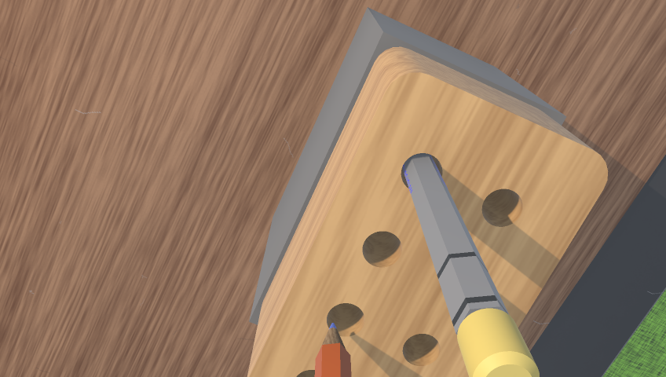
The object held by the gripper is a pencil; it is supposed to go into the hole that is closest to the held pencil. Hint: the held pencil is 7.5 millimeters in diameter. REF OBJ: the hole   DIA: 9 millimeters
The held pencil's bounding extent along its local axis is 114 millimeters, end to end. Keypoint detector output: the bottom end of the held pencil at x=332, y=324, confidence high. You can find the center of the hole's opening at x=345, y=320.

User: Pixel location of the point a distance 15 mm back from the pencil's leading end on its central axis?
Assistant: x=332, y=361
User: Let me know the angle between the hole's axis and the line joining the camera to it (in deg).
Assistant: 30°
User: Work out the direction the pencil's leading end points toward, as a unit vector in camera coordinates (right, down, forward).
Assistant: [0.00, -0.33, 0.94]
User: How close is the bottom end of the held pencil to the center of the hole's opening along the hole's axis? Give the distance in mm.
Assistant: 2.0 mm
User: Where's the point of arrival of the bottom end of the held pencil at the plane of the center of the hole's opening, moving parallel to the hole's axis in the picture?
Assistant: x=332, y=319
